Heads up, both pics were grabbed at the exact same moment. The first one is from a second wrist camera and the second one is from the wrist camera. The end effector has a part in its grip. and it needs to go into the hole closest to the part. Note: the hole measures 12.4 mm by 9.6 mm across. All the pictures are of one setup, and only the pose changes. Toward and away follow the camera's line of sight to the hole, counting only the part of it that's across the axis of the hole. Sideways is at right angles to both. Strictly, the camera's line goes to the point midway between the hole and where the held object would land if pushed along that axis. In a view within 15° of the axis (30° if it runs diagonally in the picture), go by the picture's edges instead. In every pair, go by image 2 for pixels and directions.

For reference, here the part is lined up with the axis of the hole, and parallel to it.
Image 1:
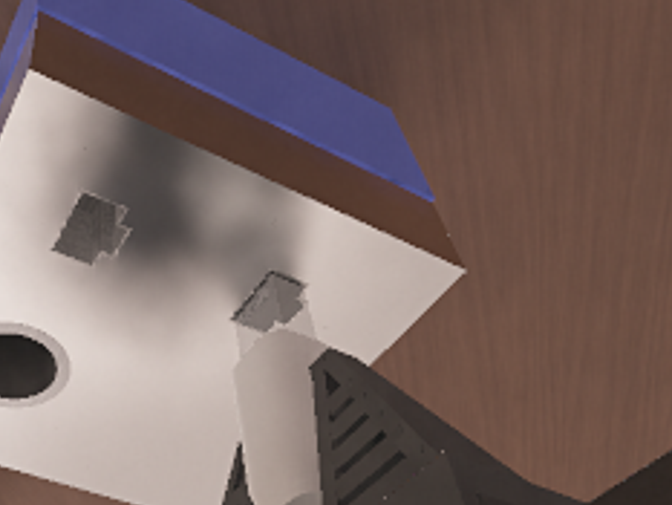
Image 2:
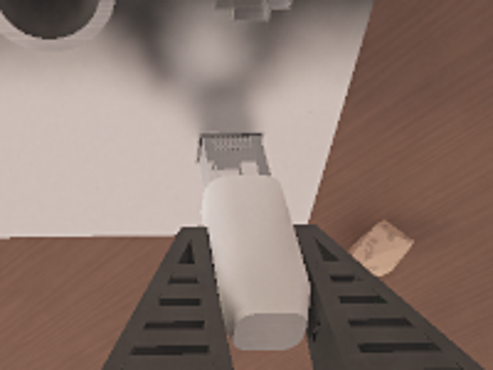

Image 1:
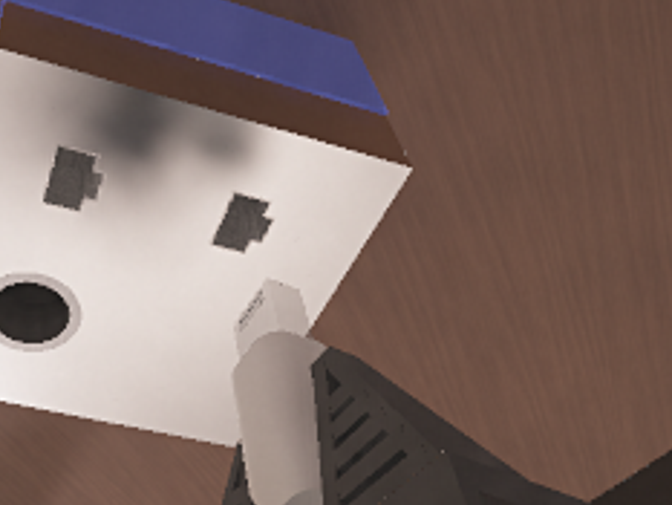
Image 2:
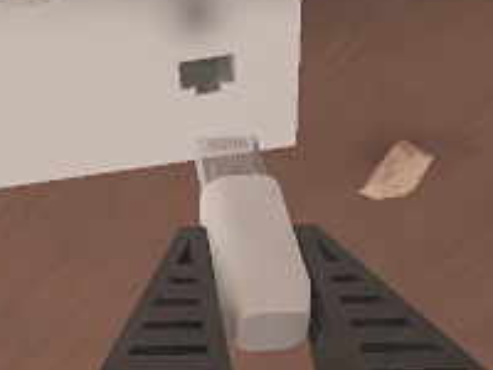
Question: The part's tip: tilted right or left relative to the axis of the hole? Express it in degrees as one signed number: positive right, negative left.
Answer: -1
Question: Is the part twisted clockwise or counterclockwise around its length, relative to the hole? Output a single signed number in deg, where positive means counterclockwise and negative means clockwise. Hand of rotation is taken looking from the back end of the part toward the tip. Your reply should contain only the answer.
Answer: -7
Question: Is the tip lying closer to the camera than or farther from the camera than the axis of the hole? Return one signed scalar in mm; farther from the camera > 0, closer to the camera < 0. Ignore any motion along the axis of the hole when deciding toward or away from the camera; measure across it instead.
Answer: +1.7
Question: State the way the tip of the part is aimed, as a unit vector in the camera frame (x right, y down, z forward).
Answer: [-0.03, -0.72, 0.70]

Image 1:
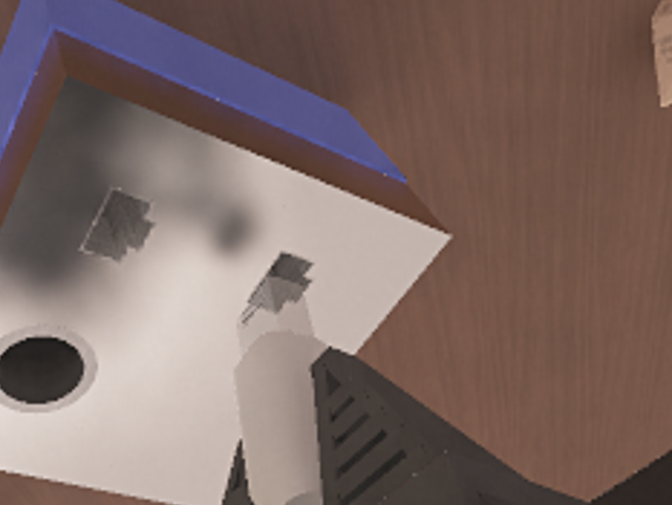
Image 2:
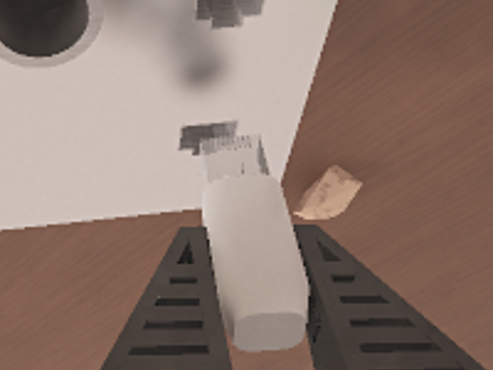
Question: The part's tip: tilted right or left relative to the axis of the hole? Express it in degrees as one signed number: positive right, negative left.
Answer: +5
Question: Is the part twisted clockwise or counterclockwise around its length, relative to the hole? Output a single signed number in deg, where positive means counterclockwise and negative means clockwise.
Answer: +6
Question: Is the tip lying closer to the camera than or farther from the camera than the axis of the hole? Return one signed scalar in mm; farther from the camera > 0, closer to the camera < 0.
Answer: -6.6
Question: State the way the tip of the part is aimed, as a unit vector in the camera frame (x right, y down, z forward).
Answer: [0.00, -0.72, 0.69]

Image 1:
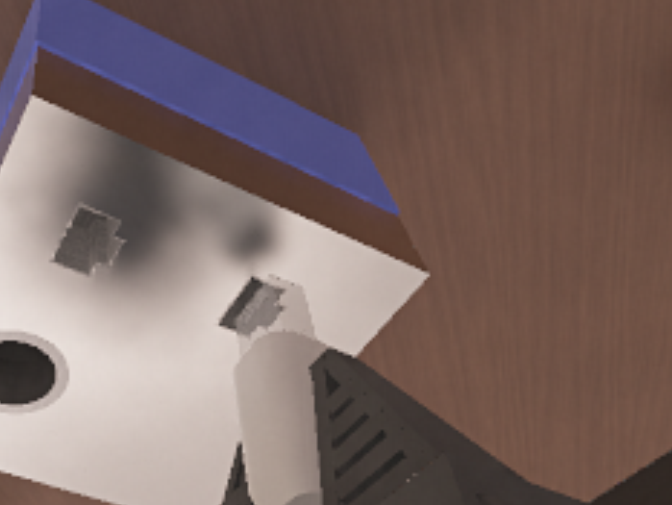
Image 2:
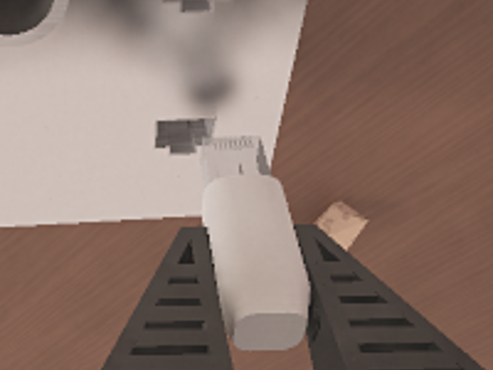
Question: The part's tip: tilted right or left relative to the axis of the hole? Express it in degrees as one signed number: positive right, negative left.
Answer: +3
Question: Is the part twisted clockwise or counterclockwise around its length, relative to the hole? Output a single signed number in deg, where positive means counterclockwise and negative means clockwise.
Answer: +1
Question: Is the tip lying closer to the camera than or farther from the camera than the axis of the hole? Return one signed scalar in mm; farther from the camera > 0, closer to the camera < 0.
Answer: -0.6
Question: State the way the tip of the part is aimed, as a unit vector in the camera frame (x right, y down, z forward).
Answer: [0.00, -0.72, 0.69]

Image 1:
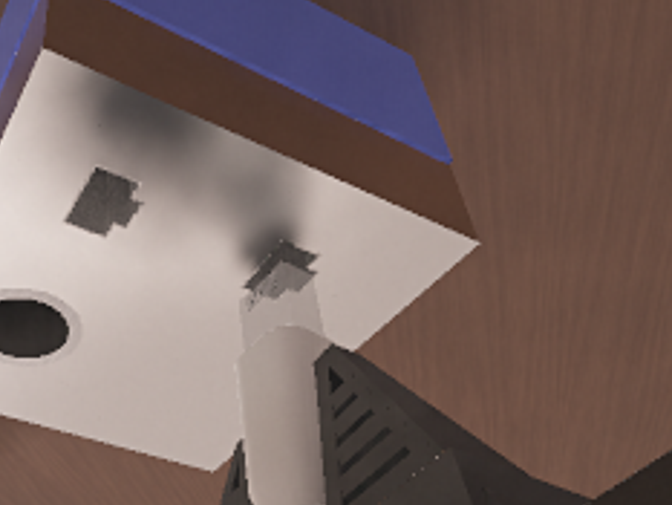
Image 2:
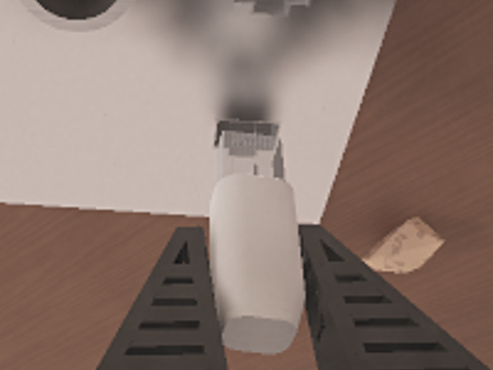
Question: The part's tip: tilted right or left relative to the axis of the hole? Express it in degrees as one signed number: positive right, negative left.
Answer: 0
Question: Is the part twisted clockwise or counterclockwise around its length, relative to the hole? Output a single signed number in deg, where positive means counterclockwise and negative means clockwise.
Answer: -4
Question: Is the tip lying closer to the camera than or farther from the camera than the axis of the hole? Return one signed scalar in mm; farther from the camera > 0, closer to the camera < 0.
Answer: -1.6
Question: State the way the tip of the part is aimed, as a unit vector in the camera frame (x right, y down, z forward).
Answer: [0.12, -0.75, 0.65]
